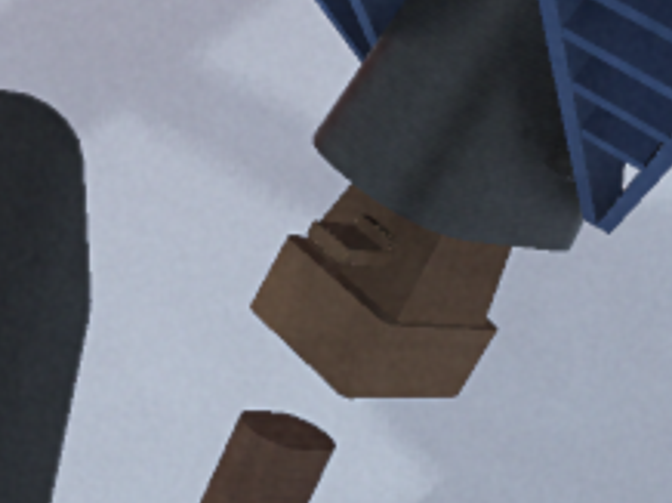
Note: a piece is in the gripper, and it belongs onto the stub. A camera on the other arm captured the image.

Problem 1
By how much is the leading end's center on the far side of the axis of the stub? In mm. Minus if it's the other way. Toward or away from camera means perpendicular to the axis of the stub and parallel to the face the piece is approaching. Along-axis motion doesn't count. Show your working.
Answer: Leading end at (354, 353), stub at (288, 430)
Gap along the axis ≈ 10.9 mm
Pushed straight on, it lands at (315, 436)
Its miss has a component of 6.3 px to the far side
Scale that way ≈ 2.82 px/mm
Offset = 6.3 / 2.82 = 2.2 mm
Answer: 2.2
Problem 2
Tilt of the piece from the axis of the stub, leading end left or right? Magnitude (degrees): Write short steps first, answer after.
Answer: Leading end at (354, 353)
30 mm back along its center line: (485, 125)
If it were straight, that would be at (468, 112)
The difference has a component of 20.3 px right
At about 9.3 px/mm, that's 20.3 / 9.3 = 2.2 mm
Its rear end leans asin(2.2 / 30) = 4° that way, so its leading end points left
Answer: 4° left
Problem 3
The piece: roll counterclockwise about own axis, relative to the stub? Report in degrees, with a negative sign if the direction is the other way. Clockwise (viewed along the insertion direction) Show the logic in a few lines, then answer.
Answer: Across its leading end, its midline runs from (307, 309) to (404, 399)
Matched to the stub, that would run from (309, 309) to (402, 399)
So it's rolled about 3° counterclockwise
Answer: 3
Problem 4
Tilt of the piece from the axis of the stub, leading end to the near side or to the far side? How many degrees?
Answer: 6° to the far side
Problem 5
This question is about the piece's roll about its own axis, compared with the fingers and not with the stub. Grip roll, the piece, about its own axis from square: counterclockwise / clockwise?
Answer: clockwise
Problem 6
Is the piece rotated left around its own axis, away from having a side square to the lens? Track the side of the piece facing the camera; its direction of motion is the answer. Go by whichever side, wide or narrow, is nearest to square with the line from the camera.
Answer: yes
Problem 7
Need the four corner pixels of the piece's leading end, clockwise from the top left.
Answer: (244, 305), (364, 312), (461, 399), (343, 400)
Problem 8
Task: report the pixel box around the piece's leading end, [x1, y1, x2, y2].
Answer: [244, 305, 461, 400]
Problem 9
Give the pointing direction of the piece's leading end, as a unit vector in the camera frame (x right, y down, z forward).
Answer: [-0.45, 0.83, 0.33]
